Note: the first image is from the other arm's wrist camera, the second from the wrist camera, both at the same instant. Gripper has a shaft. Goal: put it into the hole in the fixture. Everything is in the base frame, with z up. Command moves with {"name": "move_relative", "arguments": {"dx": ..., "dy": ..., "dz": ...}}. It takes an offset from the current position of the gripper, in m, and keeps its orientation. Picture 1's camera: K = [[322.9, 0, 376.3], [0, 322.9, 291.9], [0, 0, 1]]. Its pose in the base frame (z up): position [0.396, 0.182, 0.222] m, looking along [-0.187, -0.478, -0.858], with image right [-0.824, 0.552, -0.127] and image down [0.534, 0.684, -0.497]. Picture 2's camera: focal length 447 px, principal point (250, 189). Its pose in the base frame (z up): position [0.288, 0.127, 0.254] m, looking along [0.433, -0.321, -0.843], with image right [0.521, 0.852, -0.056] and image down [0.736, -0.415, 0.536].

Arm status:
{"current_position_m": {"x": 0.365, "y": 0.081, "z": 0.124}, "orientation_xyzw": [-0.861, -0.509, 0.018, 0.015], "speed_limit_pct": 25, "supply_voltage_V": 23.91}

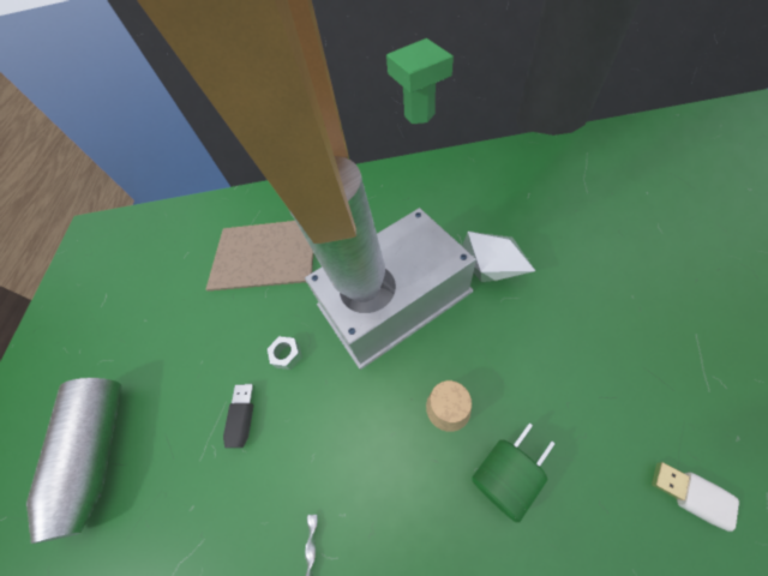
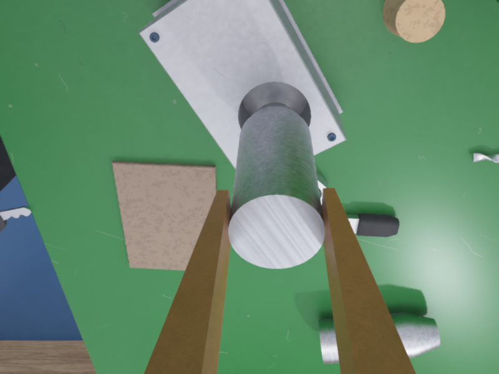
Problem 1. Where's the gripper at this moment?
{"x": 0.365, "y": 0.081, "z": 0.124}

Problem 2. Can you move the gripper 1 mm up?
{"name": "move_relative", "arguments": {"dx": 0.000, "dy": 0.000, "dz": 0.001}}

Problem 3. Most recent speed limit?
25%
